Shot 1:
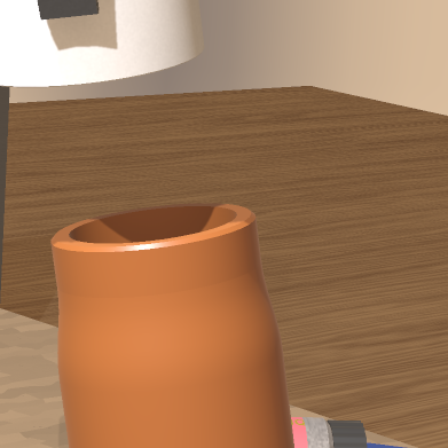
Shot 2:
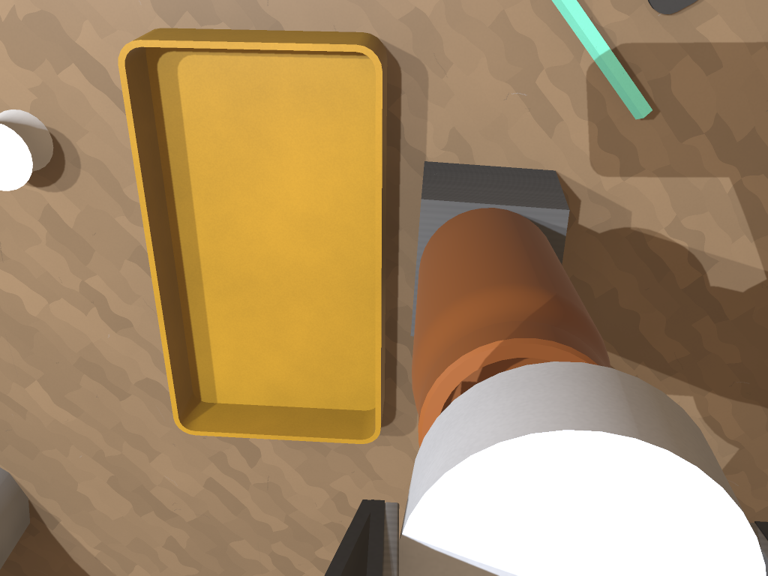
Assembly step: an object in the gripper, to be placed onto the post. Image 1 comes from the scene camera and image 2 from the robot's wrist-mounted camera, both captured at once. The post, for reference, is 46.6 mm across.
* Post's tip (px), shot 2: [522, 436]
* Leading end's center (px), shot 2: [561, 500]
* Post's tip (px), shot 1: [153, 224]
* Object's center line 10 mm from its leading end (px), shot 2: [566, 536]
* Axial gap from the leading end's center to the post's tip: 38.6 mm
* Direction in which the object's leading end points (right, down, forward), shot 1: [0.08, 0.95, 0.30]
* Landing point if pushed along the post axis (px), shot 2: [533, 398]

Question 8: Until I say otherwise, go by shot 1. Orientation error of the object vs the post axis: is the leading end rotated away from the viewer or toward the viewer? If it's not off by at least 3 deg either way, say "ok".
Away

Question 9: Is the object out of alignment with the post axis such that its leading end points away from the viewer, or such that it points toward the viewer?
Away
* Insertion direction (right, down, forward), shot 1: [0.09, 0.97, 0.22]

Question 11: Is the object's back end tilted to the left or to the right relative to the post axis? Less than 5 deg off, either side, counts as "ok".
ok
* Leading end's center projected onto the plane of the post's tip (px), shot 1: [112, 227]
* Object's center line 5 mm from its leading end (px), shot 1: [86, 38]
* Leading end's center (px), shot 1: [89, 60]

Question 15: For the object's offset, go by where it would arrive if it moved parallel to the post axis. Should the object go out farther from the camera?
No

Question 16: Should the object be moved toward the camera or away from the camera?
toward the camera
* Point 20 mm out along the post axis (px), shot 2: [533, 486]
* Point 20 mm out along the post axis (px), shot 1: [142, 138]
